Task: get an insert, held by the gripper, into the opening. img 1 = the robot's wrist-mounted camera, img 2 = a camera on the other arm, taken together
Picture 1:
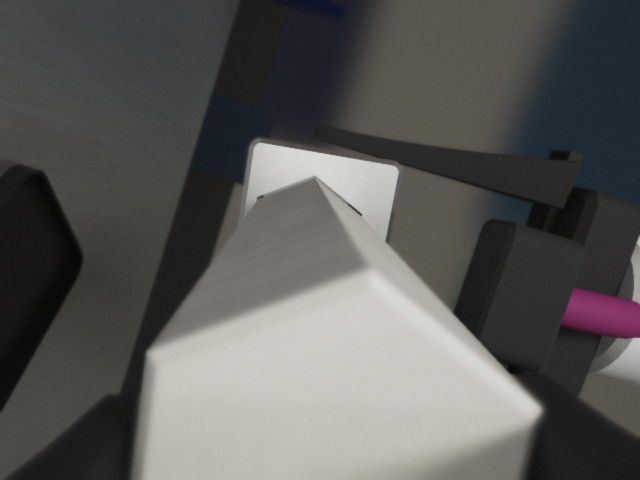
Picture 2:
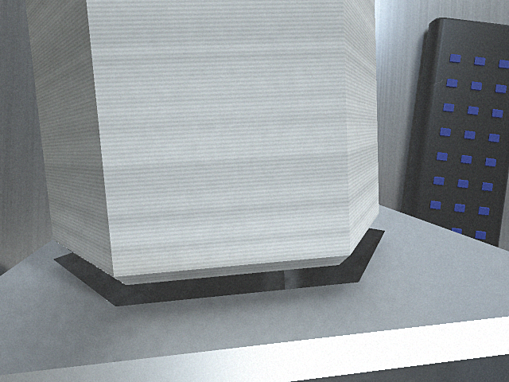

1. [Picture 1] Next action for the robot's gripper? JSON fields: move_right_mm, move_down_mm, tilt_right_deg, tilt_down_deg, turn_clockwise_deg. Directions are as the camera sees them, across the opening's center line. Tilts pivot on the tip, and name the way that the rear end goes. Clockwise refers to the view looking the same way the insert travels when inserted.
{"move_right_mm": 0.0, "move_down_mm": -0.3, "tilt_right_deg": 0, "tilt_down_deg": 0, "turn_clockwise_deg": 0}
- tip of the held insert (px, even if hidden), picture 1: (305, 236)
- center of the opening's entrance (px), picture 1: (305, 235)
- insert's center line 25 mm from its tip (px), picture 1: (306, 250)
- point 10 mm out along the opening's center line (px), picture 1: (305, 240)
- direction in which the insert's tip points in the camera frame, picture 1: [-0.04, -0.17, 0.98]
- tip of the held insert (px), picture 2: (224, 235)
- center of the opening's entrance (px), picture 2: (226, 244)
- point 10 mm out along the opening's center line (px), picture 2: (221, 165)
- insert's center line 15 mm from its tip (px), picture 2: (216, 114)
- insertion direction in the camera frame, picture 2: [0.06, 0.99, 0.13]
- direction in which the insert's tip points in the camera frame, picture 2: [0.06, 0.99, 0.13]
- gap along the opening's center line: 1.2 mm
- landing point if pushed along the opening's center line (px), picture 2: (224, 244)
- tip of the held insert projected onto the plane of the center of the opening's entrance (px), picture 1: (304, 236)
